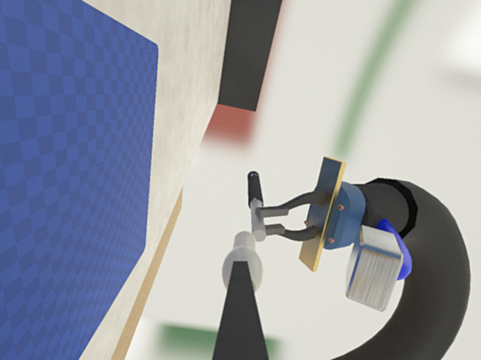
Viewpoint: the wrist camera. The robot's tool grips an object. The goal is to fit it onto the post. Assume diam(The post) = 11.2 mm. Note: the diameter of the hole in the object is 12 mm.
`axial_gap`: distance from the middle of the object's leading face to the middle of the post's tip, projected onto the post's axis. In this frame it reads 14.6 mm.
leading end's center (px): (244, 240)
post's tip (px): (259, 235)
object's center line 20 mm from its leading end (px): (243, 257)
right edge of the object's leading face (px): (255, 240)
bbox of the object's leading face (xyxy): [234, 230, 255, 250]
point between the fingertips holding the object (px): (240, 280)
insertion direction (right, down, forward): [0.02, -0.35, 0.94]
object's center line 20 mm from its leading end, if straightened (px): (244, 259)
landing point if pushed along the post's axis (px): (244, 229)

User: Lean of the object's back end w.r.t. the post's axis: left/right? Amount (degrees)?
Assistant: left, 2°

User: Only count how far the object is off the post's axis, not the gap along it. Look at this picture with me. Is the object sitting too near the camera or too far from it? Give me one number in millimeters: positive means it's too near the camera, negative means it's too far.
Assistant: +6 mm

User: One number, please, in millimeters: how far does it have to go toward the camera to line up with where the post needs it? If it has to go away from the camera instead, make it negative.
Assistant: -6 mm

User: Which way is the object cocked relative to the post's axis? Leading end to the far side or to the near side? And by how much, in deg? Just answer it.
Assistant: far side, 6°

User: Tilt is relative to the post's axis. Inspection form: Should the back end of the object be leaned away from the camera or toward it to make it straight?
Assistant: The back end should be leaned 6° away from the camera.

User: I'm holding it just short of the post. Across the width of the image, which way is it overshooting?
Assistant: To the left.

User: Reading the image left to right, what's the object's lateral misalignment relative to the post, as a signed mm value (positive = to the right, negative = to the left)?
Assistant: -11 mm
